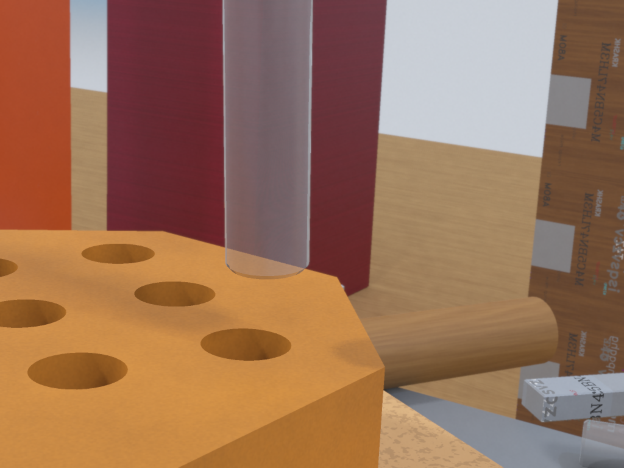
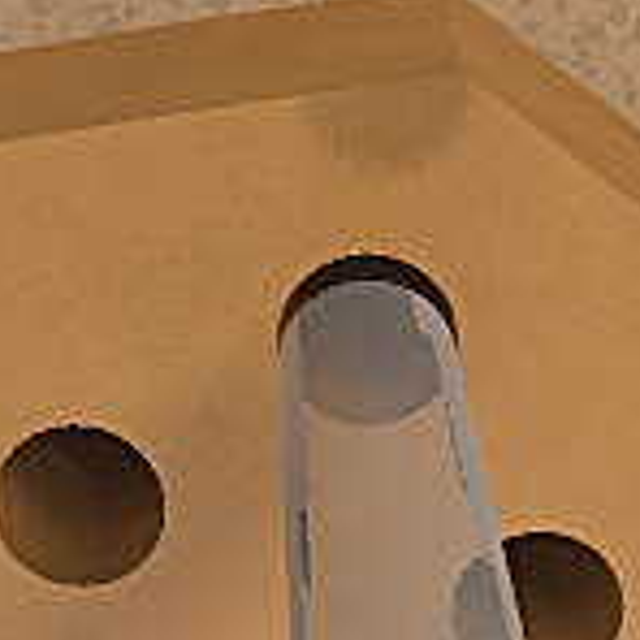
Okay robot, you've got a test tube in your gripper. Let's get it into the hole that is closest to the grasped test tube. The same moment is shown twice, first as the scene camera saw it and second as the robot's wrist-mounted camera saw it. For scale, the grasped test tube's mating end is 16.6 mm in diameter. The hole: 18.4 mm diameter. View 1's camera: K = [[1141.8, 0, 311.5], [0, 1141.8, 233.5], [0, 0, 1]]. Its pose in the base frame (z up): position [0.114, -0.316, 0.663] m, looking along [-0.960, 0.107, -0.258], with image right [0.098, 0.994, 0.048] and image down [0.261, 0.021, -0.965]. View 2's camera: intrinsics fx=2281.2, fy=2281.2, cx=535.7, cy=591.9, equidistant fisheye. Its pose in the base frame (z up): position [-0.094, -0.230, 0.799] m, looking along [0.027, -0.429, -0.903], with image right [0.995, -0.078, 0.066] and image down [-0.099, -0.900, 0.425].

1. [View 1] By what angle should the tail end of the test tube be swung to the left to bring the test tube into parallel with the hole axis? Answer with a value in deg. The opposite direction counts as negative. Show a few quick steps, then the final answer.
Leading end at [267, 266]
50 mm back along its center line: [267, 11]
If it were straight, that would be at [277, 10]
The difference has a component of 9.6 px to the left
At about 5.39 px/mm, that's 9.6 / 5.39 = 1.8 mm
Its tail end leans asin(1.8 / 50) = 2° that way, so its leading end points to the right
Answer: -2
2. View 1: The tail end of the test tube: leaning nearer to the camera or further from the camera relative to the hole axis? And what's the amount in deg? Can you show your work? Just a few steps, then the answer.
If it were straight, the test tube would be seen about 73° from end-on
It's seen about 70° from end-on
Its tail end leans 73 - 70 = 3° nearer to the camera, so its leading end points further from the camera
Answer: nearer, 3°
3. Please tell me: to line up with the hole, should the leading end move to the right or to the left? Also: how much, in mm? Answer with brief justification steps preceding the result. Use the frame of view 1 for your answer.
Leading end at [267, 266], hole at [246, 343]
Gap along the axis ≈ 16.5 mm
Pushed straight in, it lands at [264, 344]
Its miss has a component of 18.1 px to the right
Scale that way ≈ 4.96 px/mm
Offset = 18.1 / 4.96 = 3.6 mm
Answer: left, 3.6 mm
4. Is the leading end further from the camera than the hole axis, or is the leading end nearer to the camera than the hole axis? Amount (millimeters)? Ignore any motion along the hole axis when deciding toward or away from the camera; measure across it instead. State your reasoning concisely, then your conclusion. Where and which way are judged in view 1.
View 1: leading end at [267, 266], hole at [246, 343]
View 2: leading end at [366, 360], hole at [367, 340]
Let g be the gap along the axis, d the offset away from view 1's camera, and s the offset to the right in view 1
s ≈ 3.6 mm
In view 1 it looks 15.4 mm out along the axis: 0.94 g + 0.35 d = 15.4
In view 2 it looks 0.0 mm across the axis (right is positive): -1.0 d - 0.05 s = 0.0
Solving: g = 16.5 mm, d = -0.2 mm
Answer: nearer, 0.2 mm
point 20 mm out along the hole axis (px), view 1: [249, 248]
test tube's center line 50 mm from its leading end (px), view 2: [400, 607]
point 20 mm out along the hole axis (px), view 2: [366, 410]
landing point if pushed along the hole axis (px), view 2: [367, 306]
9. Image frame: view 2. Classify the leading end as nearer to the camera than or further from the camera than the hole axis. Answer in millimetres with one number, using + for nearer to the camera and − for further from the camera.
3.6
